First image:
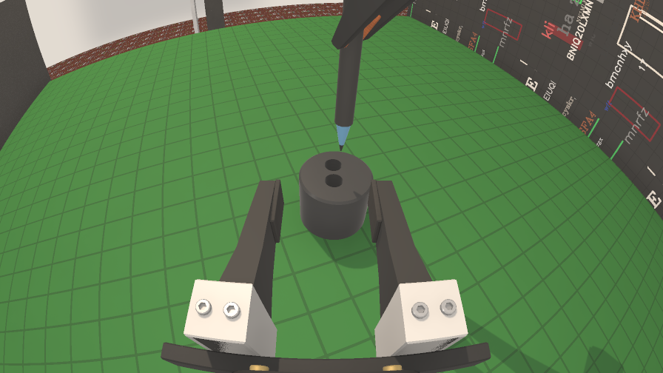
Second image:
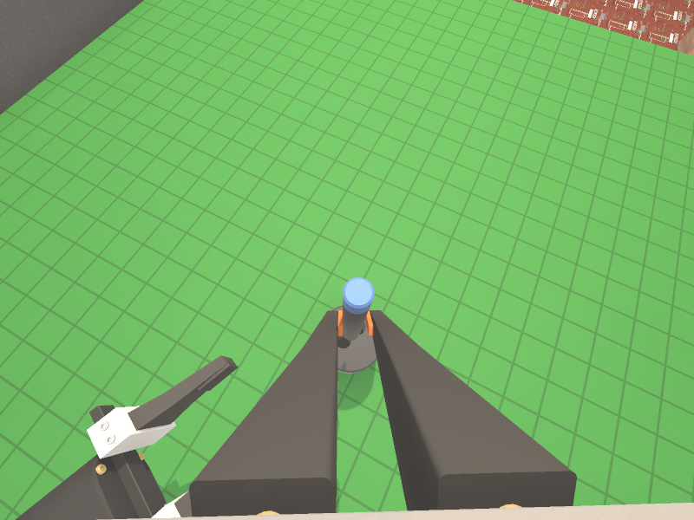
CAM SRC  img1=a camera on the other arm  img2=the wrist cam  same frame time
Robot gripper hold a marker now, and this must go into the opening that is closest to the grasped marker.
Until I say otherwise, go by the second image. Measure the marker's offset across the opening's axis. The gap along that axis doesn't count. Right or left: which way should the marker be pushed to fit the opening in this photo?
It should be pushed to the left.

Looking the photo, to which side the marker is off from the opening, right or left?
Right

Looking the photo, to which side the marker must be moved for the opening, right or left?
Left
